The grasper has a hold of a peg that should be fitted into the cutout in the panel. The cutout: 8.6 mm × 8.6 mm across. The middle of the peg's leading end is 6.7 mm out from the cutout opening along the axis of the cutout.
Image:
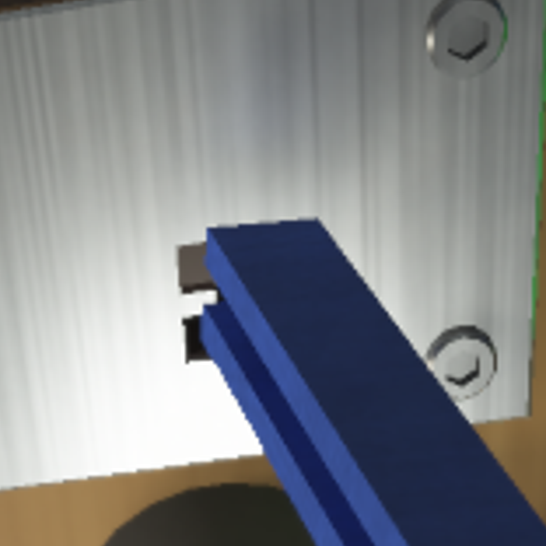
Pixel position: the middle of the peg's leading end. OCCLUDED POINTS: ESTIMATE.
(257, 278)

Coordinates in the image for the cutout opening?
(240, 297)

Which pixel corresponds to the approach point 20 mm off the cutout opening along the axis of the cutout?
(265, 422)

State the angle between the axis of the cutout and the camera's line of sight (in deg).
23 degrees

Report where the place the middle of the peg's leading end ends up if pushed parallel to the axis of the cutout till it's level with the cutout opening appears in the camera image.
(249, 240)

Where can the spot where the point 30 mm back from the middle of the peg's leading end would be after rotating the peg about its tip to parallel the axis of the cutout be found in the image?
(303, 489)

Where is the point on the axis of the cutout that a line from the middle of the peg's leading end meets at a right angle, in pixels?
(248, 336)

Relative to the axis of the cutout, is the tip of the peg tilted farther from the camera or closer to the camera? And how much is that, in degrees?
closer, 5 degrees

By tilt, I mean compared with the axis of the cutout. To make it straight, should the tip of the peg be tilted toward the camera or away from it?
The tip should be tilted 5° away from the camera.

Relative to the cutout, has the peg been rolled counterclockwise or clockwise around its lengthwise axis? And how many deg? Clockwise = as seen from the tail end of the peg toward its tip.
clockwise, 8 degrees

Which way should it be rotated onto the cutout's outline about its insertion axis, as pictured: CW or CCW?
CCW

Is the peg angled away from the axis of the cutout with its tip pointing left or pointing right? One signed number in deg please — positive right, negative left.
-10

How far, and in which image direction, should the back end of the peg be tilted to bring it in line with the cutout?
10° to the left

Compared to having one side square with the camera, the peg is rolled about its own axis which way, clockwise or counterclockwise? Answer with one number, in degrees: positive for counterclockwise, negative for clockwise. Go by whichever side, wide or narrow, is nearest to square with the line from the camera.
-35

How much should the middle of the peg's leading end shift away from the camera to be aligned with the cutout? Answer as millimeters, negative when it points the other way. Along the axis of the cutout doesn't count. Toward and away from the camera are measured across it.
3.7

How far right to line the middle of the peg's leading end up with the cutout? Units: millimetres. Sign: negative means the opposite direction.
-1.4

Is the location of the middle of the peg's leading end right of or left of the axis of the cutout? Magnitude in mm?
right, 1.4 mm
